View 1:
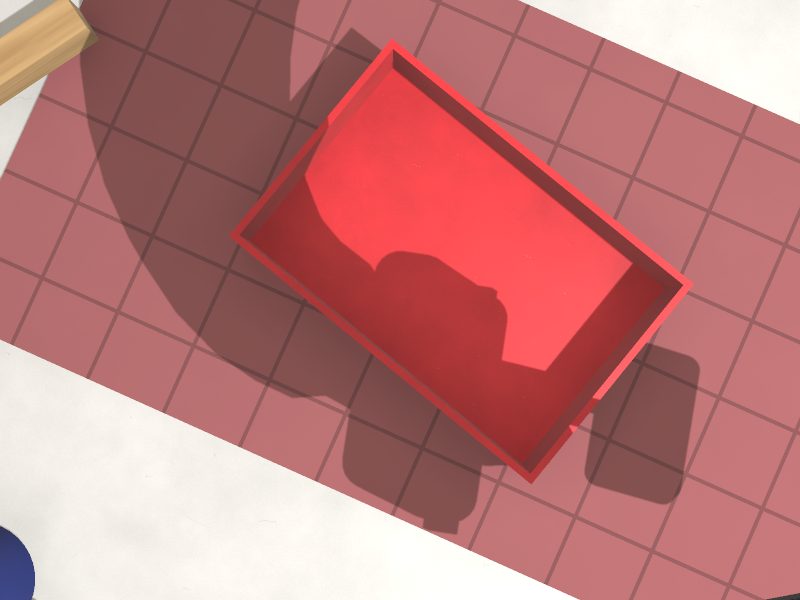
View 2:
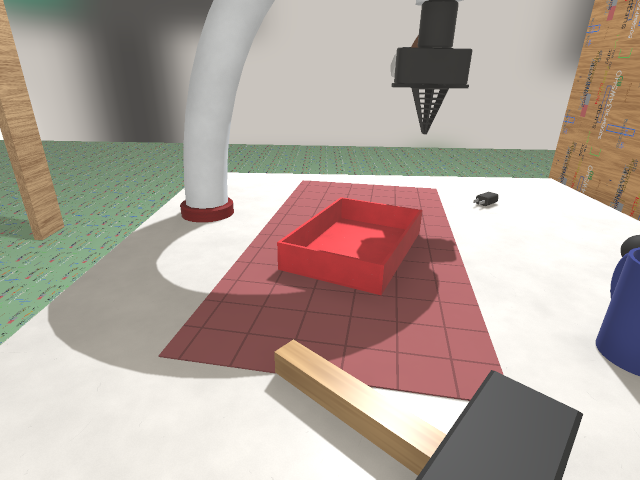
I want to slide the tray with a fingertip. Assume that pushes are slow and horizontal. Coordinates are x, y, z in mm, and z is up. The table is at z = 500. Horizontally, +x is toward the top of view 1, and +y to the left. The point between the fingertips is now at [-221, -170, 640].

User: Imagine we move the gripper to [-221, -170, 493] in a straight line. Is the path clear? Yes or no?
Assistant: No
